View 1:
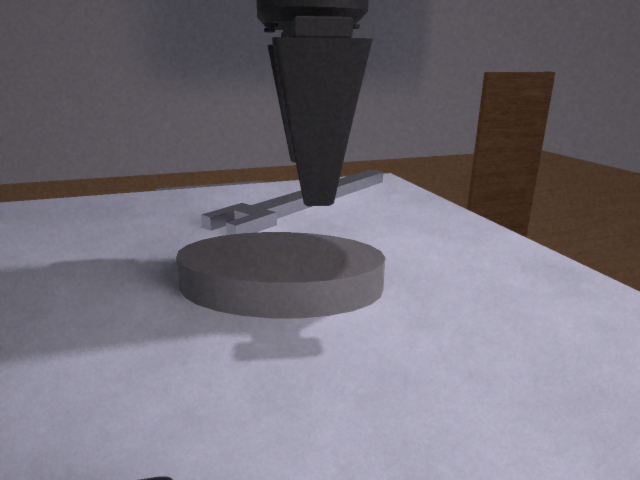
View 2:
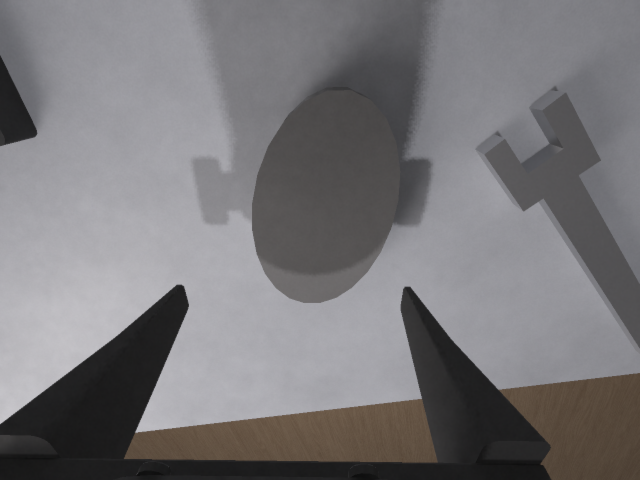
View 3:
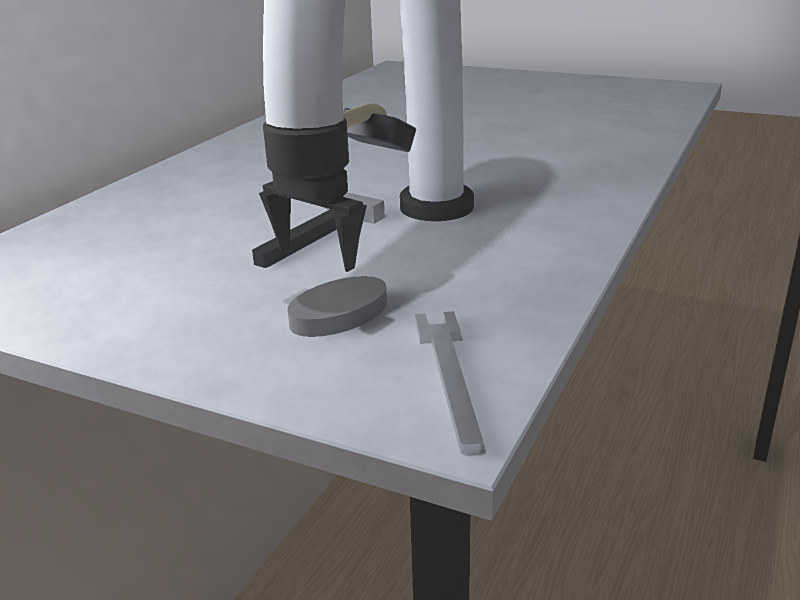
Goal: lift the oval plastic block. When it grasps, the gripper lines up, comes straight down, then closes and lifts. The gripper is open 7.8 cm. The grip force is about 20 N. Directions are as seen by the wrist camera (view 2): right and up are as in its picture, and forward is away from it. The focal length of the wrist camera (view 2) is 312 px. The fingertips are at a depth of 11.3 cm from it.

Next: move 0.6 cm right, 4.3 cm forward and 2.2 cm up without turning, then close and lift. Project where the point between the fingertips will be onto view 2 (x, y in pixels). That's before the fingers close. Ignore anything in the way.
[313, 236]

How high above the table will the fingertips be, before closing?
1.0 cm

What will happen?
It's held firmly, and lifts cleanly.
